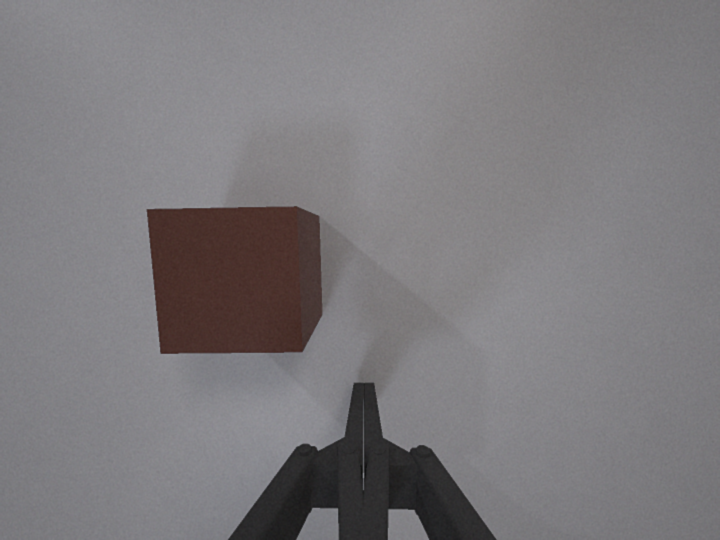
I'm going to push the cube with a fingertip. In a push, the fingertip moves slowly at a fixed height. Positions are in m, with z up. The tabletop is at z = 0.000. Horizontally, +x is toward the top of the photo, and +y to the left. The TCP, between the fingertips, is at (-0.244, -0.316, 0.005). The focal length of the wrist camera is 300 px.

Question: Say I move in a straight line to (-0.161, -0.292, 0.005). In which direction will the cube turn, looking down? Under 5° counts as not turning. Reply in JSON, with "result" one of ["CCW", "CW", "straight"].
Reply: {"result": "CCW"}

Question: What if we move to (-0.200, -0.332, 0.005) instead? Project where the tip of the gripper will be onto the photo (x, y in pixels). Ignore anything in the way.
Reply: (395, 314)

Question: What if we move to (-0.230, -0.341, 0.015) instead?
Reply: (415, 383)

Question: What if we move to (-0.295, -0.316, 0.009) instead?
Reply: (363, 494)
